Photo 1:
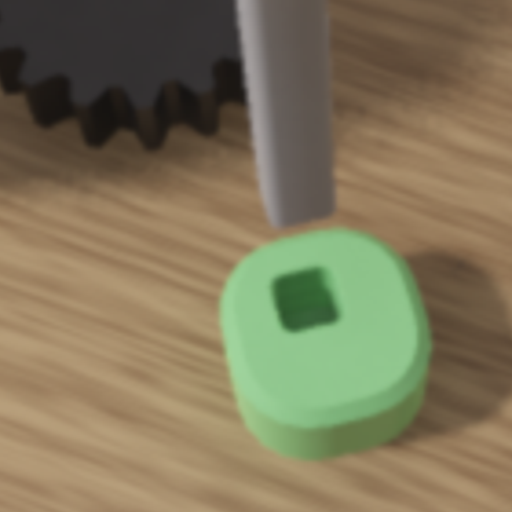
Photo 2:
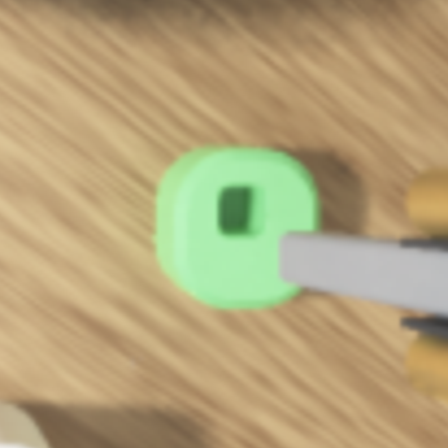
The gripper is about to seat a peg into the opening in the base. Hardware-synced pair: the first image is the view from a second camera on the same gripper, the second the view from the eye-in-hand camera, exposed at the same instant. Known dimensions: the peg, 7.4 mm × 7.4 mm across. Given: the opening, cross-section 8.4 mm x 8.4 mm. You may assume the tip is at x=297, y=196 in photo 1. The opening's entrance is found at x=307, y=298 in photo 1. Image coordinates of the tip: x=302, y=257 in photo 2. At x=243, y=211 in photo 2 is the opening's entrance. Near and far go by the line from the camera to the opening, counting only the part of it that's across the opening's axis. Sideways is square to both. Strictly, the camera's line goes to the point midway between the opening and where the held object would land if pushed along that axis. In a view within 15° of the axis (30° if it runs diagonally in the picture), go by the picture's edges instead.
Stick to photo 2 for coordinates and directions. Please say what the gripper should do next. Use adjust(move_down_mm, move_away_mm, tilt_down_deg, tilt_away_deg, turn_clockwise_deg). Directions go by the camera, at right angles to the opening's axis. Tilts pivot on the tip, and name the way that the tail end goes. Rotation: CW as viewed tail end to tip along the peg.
adjust(-3.4, 0.1, 5, 2, 0)
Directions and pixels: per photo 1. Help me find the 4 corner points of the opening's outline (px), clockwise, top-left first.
x=268, y=277, x=331, y=262, x=347, y=319, x=283, y=335
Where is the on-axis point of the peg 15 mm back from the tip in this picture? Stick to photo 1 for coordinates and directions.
x=290, y=110
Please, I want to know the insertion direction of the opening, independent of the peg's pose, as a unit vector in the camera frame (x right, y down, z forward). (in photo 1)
[-0.05, 0.53, 0.85]
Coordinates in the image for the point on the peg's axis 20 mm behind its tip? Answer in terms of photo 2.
x=356, y=265
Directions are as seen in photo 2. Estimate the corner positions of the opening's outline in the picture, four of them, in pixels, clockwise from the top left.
x=219, y=185, x=267, y=185, x=266, y=236, x=218, y=236
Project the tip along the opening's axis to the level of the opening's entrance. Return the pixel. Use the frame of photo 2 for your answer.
x=235, y=230
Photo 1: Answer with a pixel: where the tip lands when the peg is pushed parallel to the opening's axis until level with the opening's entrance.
x=304, y=322
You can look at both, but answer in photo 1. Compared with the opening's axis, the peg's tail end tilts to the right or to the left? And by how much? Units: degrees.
1° left
